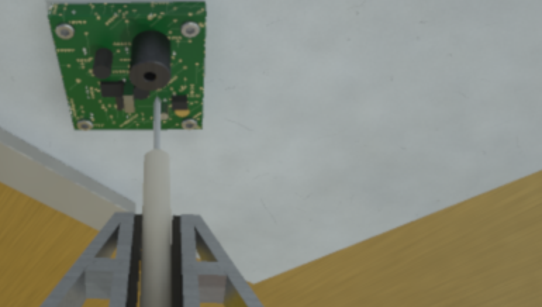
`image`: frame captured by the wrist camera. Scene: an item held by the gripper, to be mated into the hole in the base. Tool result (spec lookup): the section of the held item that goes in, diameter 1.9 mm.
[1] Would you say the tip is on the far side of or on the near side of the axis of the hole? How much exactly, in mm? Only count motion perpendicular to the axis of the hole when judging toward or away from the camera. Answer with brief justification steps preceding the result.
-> Tip at [157, 96], hole at [149, 76]
Gap along the axis ≈ 12.2 mm
Pushed straight in, it lands at [158, 67]
Its miss has a component of 9.5 px to the near side
Scale that way ≈ 2.21 px/mm
Offset = 9.5 / 2.21 = 4.3 mm
Answer: Near side, 4.3 mm

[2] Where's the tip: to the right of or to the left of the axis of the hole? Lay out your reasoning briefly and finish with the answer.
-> Tip at [157, 96], hole at [149, 76]
Gap along the axis ≈ 12.2 mm
Pushed straight in, it lands at [158, 67]
Its miss has a component of 7.8 px right
Scale that way ≈ 3.12 px/mm
Offset = 7.8 / 3.12 = 2.5 mm
Answer: Right

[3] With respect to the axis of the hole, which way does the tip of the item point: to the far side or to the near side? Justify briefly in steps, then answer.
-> Tip at [157, 96]
50 mm back along its center line: [156, 264]
If it were straight, that would be at [152, 268]
The difference has a component of 3.7 px to the near side
At about 2.07 px/mm, that's 3.7 / 2.07 = 1.8 mm
Its tail end leans asin(1.8 / 50) = 2° that way, so its tip points to the far side
Answer: Far side
